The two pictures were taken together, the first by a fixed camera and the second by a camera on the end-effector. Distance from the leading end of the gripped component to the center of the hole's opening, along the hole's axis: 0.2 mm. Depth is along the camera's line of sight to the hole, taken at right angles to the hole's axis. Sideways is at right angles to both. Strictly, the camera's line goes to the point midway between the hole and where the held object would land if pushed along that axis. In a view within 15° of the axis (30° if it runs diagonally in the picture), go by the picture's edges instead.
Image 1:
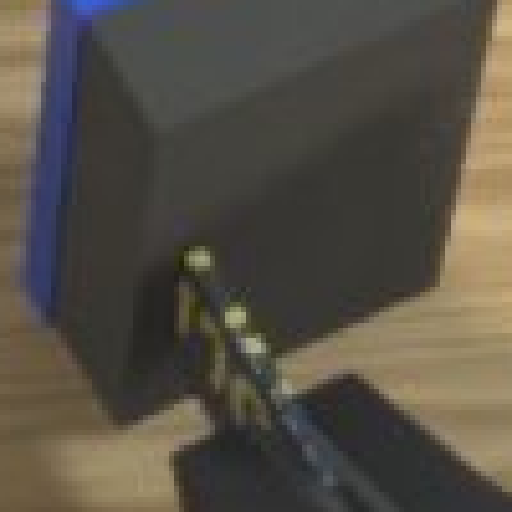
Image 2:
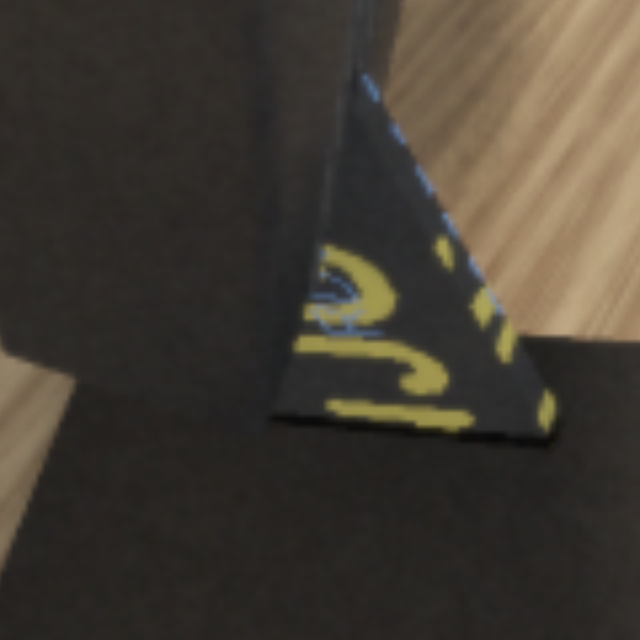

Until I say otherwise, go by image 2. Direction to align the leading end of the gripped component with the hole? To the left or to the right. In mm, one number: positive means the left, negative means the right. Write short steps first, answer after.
Leading end at [390, 410], hole at [389, 413]
Gap along the axis ≈ 0.2 mm
Pushed straight in, it lands at [391, 411]
Its miss has a component of 3.0 px to the right
Scale that way ≈ 14.98 px/mm
Offset = 3.0 / 14.98 = 0.2 mm
Answer: 0.2

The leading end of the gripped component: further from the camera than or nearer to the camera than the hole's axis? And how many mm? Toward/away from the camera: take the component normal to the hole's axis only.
0.0 mm

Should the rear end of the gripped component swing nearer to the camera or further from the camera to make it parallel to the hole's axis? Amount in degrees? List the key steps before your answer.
If it were straight, the gripped component would be seen about 39° from end-on
It's seen about 39° from end-on
Its rear end leans 39 - 39 = 0°
Answer: 0°
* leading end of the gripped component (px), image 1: [184, 299]
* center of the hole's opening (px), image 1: [185, 298]
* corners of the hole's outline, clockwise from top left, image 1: [182, 249], [203, 240], [187, 346], [167, 355]
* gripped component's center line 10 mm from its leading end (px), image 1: [228, 372]
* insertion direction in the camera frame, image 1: [-0.44, -0.70, 0.56]
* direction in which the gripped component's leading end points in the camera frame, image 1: [-0.44, -0.70, 0.56]
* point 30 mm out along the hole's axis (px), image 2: [174, 118]
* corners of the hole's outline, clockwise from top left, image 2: [241, 383], [562, 410], [551, 446], [229, 416]
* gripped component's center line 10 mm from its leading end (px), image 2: [329, 326]
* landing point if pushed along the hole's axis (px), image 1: [184, 298]

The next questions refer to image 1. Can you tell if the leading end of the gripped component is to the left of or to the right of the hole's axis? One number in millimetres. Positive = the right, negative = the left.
-0.1
